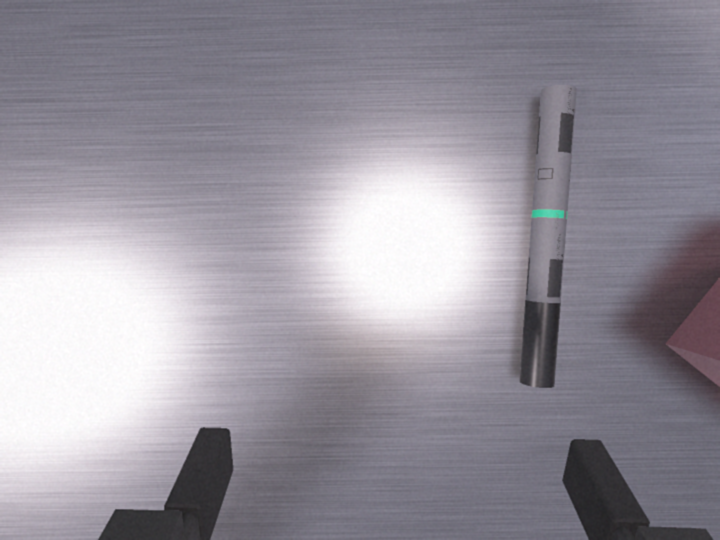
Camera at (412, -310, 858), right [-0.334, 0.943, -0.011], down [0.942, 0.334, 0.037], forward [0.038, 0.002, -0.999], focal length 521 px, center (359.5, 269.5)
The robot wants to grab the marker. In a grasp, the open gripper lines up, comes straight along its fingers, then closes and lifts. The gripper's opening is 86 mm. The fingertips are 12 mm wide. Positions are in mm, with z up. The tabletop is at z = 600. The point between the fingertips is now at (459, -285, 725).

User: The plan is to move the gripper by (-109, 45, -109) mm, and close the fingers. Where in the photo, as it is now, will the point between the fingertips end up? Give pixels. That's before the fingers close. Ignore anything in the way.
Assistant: (556, 175)

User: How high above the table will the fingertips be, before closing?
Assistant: 17 mm

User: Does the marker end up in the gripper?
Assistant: No.

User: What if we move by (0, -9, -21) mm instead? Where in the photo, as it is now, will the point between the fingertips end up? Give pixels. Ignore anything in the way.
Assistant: (366, 417)

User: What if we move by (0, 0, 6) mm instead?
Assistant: (400, 464)
